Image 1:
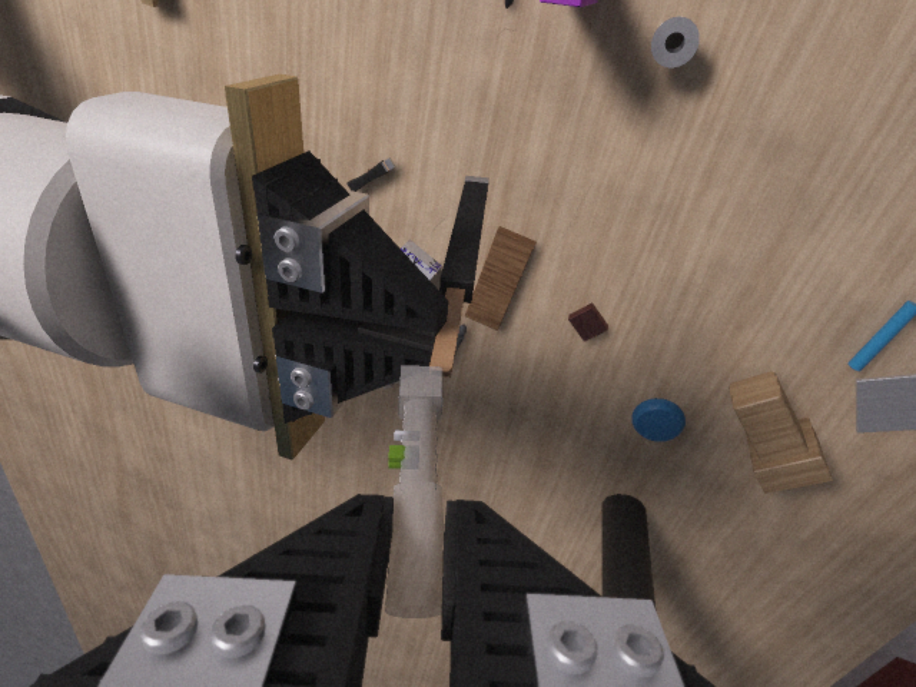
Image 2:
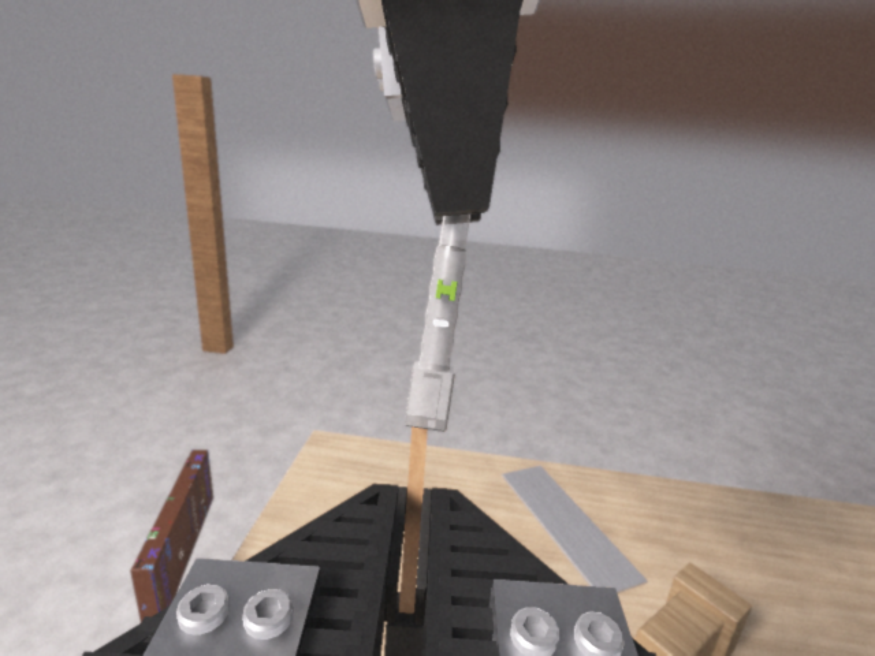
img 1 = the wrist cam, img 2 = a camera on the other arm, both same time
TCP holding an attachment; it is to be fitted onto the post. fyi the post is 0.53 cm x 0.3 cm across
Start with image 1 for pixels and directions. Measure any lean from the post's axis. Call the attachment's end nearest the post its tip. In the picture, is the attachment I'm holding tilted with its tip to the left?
Yes

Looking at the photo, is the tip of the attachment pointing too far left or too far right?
It's pointing too far left.

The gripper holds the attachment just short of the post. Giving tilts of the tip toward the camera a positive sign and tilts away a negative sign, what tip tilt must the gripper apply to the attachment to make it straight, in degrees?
-3.4°

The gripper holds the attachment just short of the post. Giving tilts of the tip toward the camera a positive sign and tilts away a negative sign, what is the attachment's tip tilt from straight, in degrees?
+3.4°

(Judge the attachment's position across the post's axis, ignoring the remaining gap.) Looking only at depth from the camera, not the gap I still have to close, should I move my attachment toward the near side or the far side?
Toward the near side.
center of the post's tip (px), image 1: (440, 373)
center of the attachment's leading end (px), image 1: (421, 377)
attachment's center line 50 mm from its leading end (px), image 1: (415, 576)
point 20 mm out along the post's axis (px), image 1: (428, 430)
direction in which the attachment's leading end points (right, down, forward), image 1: [-0.03, -0.63, 0.78]
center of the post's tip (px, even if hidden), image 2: (420, 419)
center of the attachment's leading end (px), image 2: (425, 422)
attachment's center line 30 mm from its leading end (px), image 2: (450, 260)
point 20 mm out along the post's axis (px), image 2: (427, 316)
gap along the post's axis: 0.9 mm
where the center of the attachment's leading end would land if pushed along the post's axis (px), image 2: (425, 427)
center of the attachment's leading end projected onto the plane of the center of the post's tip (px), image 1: (422, 374)
